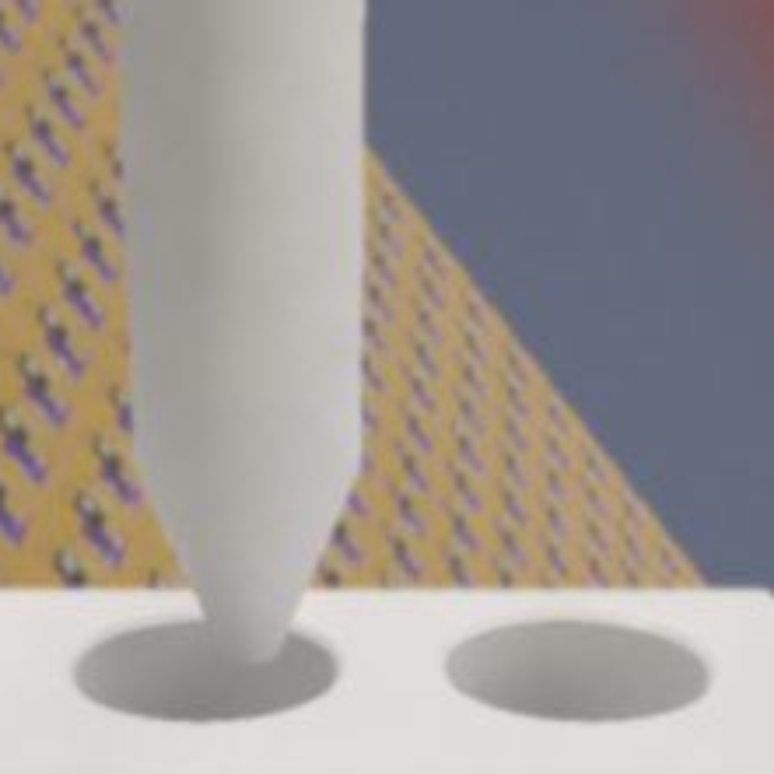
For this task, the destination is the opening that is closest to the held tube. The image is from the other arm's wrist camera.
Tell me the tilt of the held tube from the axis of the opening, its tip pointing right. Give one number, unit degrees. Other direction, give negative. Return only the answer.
0
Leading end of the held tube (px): (250, 654)
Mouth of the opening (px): (205, 663)
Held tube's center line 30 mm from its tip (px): (242, 164)

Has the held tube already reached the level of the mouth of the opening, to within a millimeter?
Yes
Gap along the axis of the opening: 0.2 mm
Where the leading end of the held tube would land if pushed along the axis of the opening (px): (250, 657)
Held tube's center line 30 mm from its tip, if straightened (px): (244, 168)
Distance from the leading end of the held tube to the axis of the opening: 3.0 mm
